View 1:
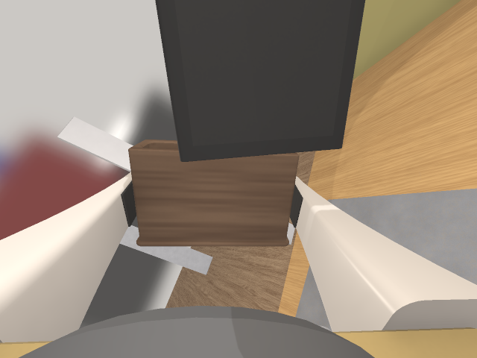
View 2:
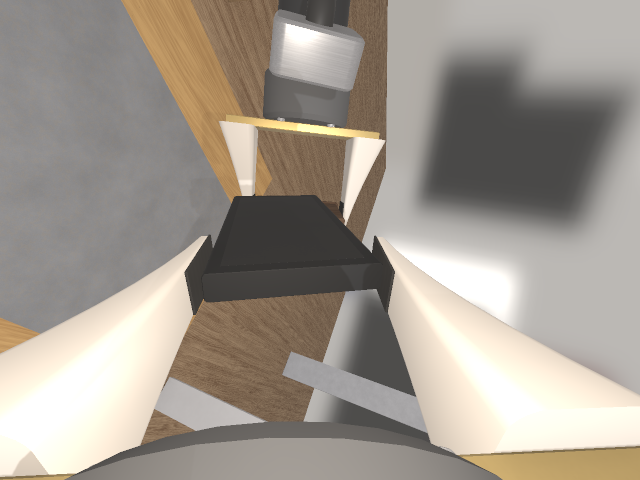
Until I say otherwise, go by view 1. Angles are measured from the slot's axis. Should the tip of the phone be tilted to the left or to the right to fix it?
The tip should be tilted to the left.
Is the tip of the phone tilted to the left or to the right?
The tip is tilted to the right.
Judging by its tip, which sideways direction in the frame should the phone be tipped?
Left
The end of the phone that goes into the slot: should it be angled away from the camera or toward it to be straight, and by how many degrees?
Toward the camera, 3°
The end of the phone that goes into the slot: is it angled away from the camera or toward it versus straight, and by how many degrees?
Away from the camera, 3°
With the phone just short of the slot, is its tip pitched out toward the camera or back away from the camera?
Back away from the camera
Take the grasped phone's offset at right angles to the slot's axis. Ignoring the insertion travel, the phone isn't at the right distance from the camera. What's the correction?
Move it farther from the camera.
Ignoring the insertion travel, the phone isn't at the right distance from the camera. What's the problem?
It's too close to the camera.
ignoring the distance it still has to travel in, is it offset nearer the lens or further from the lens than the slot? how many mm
nearer the lens, 18.4 mm
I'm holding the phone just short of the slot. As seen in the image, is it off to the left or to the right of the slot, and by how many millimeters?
To the right, 17.7 mm
